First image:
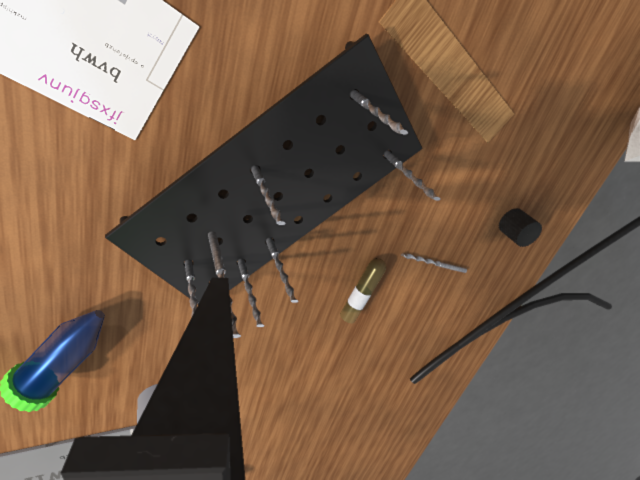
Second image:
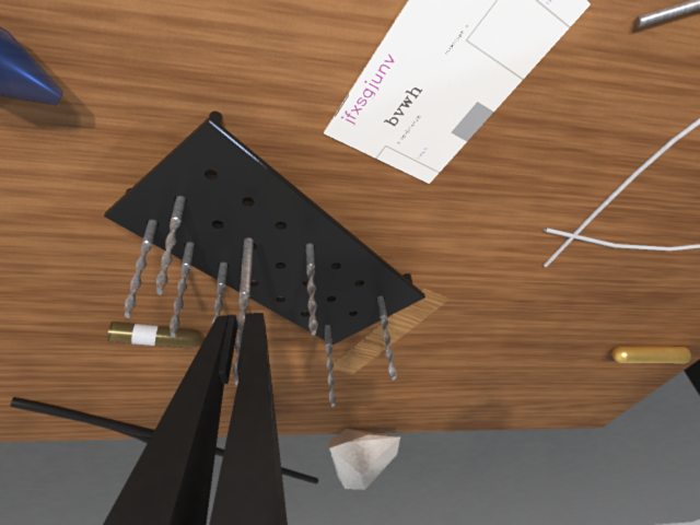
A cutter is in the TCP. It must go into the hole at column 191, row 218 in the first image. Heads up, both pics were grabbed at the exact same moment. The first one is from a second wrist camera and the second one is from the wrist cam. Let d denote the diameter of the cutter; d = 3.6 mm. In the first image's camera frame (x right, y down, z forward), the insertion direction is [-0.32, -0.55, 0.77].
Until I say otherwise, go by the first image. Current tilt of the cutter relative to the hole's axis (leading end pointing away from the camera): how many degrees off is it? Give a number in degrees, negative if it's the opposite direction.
0

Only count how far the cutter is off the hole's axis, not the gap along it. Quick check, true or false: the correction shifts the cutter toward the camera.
True

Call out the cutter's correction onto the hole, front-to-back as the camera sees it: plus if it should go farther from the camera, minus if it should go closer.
-1.0 mm

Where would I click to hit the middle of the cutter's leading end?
(212, 234)

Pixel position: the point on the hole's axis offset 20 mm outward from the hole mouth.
(196, 242)

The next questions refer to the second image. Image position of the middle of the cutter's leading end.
(248, 240)

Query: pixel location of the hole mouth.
(248, 201)

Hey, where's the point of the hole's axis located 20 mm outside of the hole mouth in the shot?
(245, 237)

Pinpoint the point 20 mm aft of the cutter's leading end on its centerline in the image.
(245, 279)

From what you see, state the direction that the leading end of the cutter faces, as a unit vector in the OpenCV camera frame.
[-0.09, -0.74, 0.66]

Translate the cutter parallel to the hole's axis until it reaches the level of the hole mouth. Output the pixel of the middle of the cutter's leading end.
(250, 215)

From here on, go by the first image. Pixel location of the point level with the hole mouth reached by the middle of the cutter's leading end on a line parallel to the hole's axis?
(208, 217)
